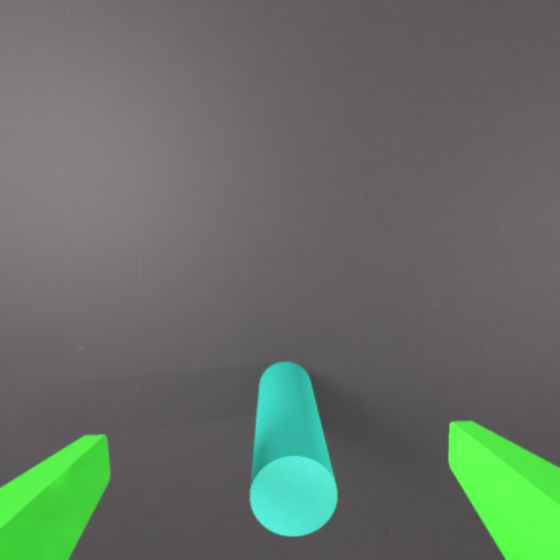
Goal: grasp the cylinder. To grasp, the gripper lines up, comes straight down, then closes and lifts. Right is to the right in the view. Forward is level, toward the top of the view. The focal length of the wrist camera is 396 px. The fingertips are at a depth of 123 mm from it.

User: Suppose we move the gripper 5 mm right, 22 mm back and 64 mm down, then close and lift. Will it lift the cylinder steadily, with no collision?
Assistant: Yes.
